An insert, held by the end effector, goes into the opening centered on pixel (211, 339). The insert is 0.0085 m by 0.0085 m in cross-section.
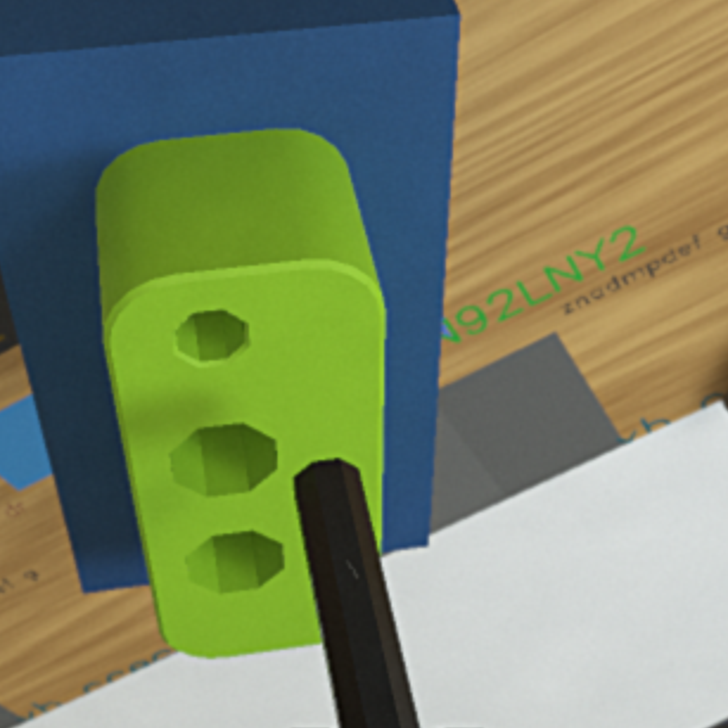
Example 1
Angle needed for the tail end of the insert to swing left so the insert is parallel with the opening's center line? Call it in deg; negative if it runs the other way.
1
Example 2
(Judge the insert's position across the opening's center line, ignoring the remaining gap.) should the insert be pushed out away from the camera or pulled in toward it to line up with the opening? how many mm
pulled in toward the camera, 11.8 mm
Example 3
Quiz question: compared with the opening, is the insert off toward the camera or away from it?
Away from it
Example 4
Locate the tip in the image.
(325, 479)
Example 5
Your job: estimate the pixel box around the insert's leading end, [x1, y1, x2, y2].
[292, 456, 358, 501]
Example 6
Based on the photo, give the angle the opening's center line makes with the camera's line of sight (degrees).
43 deg
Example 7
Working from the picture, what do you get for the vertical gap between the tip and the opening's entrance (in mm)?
16.7 mm
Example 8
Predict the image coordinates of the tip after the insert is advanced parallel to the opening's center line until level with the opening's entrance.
(307, 387)
